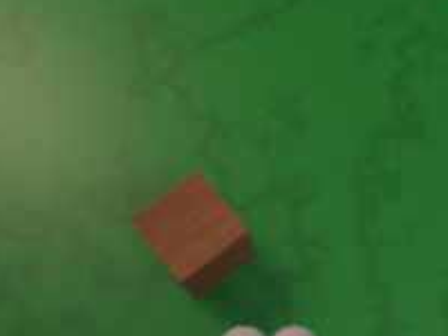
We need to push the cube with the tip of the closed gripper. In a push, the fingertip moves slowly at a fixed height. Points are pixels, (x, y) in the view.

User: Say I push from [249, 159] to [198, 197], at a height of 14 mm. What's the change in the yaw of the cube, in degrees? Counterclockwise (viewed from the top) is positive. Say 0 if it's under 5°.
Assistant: 26
